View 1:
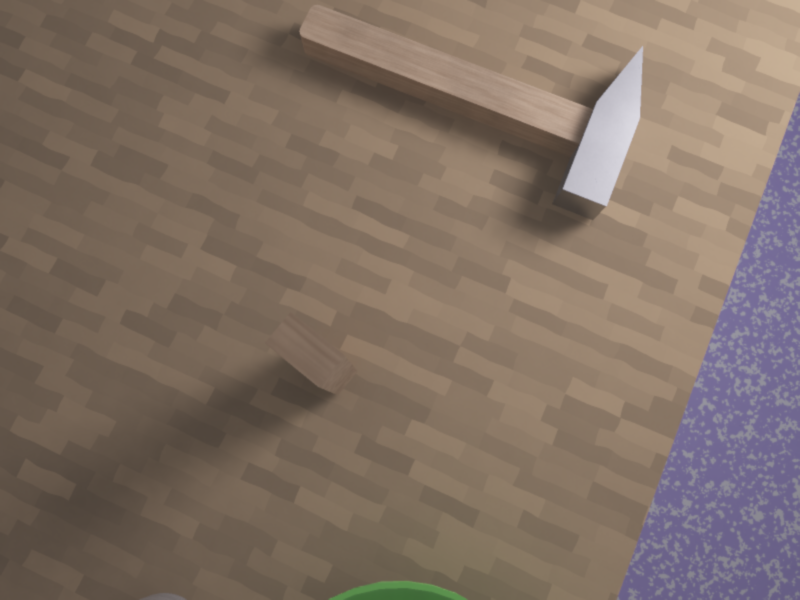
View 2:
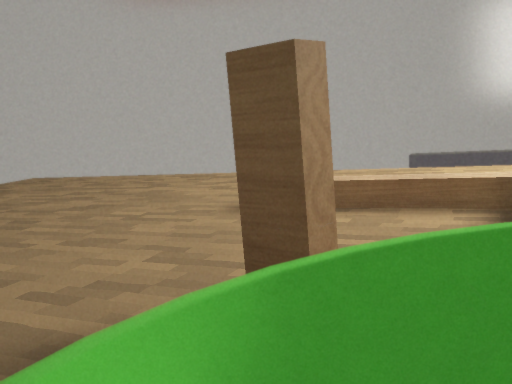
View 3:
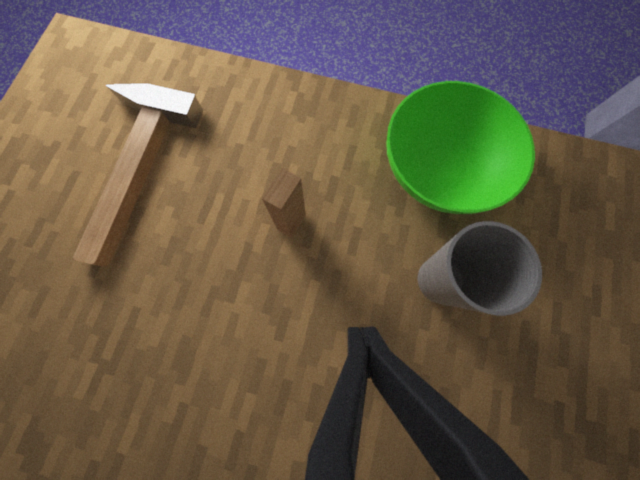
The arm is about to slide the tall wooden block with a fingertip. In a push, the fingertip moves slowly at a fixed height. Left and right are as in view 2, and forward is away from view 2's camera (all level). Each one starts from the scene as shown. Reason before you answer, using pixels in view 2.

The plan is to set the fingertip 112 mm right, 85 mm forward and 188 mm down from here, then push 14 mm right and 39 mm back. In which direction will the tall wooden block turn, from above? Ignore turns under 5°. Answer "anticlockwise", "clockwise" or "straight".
Center of mass: [284, 179]
Path: [249, 259] to [279, 280]
The line of the push goes through the center of mass.
That leaves almost no lever to turn it.
Answer: straight

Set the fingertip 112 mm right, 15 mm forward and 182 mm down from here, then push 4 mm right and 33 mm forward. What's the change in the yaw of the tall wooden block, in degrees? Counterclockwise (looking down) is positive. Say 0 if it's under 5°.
Center of mass: [284, 179]
Path: [244, 294] to [255, 268]
Looking along the push, its line passes 18 mm left of the center of mass.
Pushing on the left turns it clockwise.
Answer: -42
